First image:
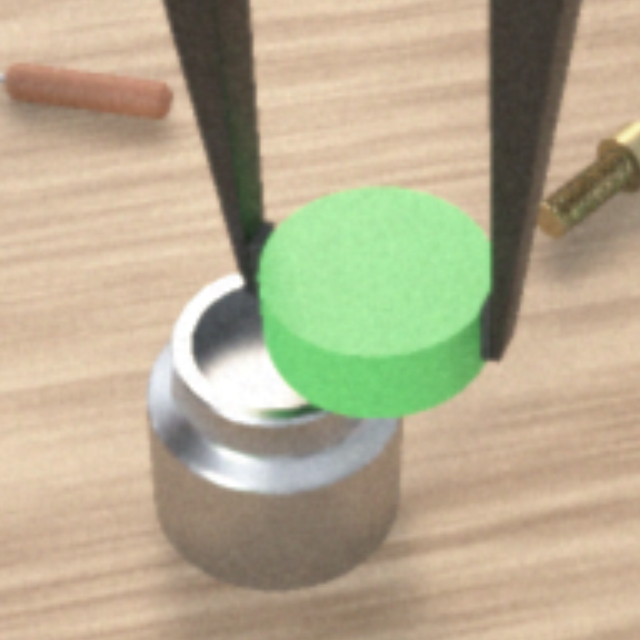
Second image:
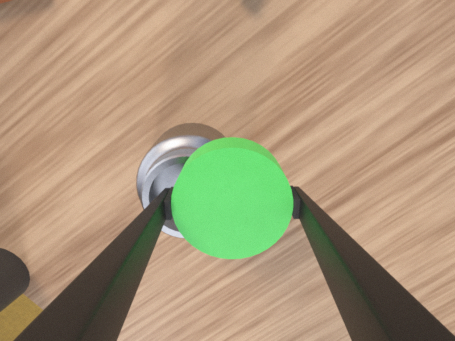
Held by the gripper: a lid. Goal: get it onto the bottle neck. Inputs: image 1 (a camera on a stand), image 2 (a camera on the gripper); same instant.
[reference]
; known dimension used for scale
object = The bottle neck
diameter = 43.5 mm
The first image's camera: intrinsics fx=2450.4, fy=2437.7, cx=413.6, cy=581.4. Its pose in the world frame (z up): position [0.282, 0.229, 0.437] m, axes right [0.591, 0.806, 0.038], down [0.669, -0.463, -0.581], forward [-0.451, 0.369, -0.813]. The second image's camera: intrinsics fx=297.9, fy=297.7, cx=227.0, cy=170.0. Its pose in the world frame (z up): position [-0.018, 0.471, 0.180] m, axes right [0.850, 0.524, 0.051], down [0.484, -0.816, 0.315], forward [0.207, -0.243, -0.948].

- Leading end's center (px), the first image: (379, 333)
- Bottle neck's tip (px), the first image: (275, 342)
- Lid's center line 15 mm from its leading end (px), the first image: (377, 282)
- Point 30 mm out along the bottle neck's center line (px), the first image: (273, 242)
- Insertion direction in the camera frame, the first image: [-0.04, 0.58, 0.81]
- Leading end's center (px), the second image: (231, 189)
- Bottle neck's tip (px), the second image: (187, 199)
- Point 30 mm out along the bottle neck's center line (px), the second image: (181, 231)
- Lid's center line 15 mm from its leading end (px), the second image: (231, 202)
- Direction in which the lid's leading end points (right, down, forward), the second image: [0.01, -0.31, 0.95]
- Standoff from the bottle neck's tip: 5.3 mm
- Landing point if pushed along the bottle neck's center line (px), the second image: (231, 184)
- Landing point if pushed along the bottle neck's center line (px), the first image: (379, 350)
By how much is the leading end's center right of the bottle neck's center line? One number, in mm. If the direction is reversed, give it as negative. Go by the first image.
21.6
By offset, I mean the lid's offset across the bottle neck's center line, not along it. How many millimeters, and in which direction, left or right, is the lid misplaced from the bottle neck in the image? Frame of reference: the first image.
21.6 mm, right
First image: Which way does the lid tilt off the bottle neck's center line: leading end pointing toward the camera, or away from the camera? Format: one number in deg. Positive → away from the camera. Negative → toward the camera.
-2
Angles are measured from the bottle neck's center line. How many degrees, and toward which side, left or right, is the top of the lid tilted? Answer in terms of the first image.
3 degrees, left
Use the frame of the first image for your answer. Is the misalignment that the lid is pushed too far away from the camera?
No
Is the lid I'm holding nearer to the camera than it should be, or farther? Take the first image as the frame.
It's nearer than it should be.
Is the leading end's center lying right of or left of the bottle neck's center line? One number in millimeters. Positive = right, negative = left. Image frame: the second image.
20.3
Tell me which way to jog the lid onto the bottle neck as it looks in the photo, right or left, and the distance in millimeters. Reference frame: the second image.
Left, 20.3 millimeters
